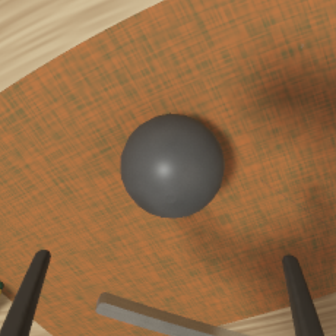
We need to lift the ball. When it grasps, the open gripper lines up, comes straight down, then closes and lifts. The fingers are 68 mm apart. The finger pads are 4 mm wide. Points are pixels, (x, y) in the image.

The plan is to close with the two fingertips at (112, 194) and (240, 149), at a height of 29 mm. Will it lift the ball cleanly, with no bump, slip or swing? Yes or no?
Yes
